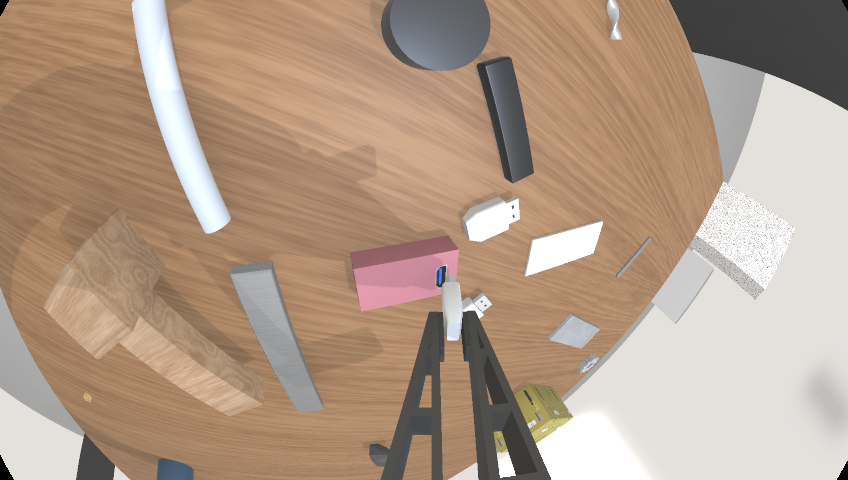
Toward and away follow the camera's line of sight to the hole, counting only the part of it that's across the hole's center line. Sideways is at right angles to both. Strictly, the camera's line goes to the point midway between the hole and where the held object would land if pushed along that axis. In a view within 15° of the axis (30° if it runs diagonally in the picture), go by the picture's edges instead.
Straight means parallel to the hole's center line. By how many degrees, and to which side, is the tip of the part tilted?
16° to the right
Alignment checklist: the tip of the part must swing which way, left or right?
left
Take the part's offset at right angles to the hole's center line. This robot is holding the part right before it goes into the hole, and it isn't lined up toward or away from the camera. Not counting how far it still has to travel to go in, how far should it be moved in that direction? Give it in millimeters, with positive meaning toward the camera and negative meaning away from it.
+4.0 mm
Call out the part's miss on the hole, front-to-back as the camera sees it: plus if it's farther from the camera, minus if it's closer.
+4.0 mm
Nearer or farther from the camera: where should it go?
nearer
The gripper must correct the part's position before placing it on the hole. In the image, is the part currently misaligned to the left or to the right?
To the right
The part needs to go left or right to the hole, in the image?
Left
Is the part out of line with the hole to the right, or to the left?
right
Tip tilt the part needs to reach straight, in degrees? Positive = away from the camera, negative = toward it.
-10°
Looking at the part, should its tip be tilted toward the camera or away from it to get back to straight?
toward
